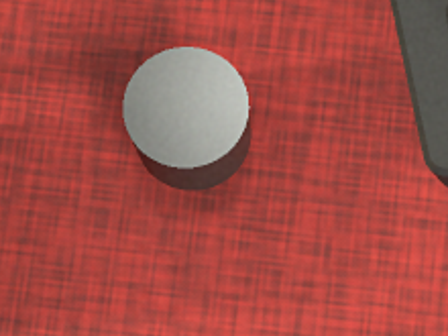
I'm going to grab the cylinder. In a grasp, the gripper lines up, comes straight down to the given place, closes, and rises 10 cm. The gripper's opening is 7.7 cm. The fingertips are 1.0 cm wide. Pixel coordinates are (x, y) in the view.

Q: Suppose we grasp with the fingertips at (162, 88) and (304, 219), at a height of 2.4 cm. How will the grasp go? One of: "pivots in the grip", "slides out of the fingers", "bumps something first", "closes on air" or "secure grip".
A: bumps something first
